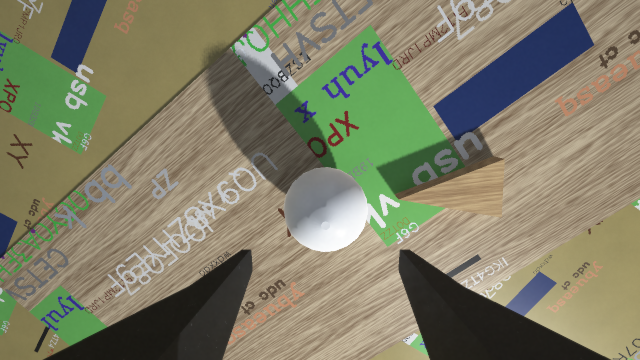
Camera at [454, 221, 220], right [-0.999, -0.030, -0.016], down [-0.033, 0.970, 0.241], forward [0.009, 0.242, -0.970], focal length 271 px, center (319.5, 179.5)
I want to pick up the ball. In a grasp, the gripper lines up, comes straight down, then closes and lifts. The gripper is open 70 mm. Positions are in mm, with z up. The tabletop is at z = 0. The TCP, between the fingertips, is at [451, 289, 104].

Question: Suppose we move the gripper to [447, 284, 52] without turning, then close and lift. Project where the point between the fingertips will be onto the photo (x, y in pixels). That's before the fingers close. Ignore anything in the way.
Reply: [332, 212]

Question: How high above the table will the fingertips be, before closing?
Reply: 52 mm

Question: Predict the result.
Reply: It slips out of the fingers as they lift.

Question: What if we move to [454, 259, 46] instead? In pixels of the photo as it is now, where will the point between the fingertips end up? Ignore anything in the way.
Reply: [322, 172]

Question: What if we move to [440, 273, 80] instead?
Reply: [346, 212]

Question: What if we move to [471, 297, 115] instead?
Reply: [280, 288]

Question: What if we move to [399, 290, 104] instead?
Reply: [433, 265]
